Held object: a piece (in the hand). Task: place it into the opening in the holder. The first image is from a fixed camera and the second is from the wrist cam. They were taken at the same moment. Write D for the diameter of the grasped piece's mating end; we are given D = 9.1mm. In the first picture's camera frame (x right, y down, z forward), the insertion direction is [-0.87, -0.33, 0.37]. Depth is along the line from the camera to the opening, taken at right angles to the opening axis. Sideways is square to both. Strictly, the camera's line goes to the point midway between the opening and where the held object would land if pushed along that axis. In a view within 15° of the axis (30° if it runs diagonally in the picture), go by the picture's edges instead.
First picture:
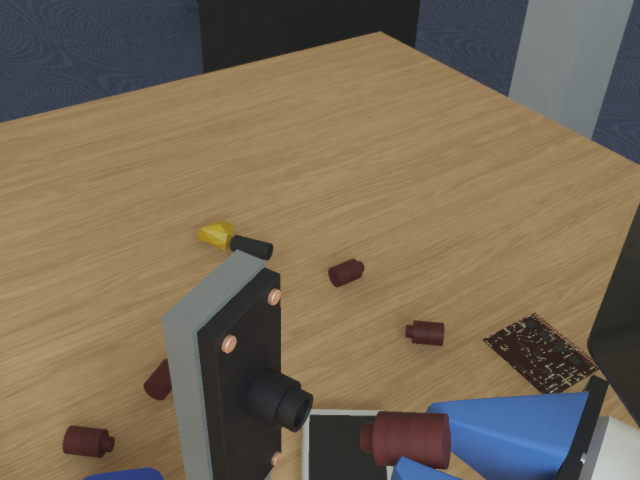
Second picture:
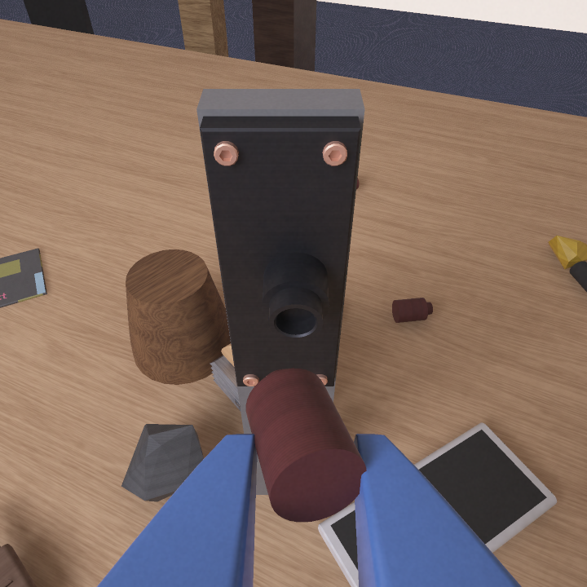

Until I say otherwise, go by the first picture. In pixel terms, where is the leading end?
[363, 437]
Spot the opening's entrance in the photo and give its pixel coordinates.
[302, 413]
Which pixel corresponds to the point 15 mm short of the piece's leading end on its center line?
[409, 439]
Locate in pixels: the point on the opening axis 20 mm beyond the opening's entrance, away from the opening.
[354, 438]
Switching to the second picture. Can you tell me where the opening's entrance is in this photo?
[295, 323]
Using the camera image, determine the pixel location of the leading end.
[280, 385]
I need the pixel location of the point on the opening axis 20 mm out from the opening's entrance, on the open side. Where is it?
[296, 388]
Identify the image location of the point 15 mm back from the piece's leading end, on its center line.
[300, 436]
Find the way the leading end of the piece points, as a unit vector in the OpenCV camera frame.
[-0.27, -0.46, 0.85]
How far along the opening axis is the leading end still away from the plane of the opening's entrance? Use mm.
24.8 mm
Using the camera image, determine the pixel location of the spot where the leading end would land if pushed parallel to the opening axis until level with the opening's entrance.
[282, 301]
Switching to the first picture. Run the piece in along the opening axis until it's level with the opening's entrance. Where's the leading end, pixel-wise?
[297, 404]
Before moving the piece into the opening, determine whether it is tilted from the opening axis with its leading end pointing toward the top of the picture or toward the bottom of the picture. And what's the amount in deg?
Down, 22 degrees
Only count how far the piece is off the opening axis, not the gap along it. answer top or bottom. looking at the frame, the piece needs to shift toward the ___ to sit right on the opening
bottom
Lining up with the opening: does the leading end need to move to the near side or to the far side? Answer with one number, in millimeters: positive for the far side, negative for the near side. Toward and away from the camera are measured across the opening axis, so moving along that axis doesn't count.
8.6
